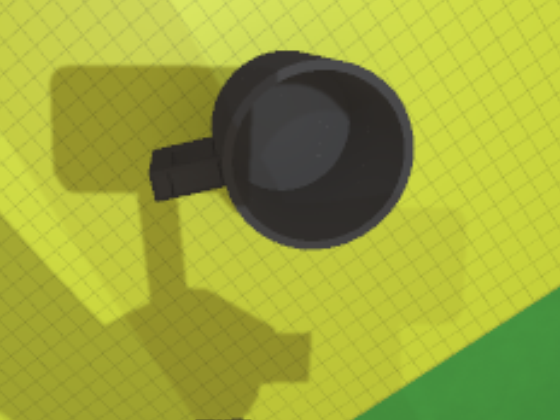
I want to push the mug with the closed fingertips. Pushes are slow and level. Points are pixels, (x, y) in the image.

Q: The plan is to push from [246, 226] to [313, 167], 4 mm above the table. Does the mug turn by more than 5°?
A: Yes.
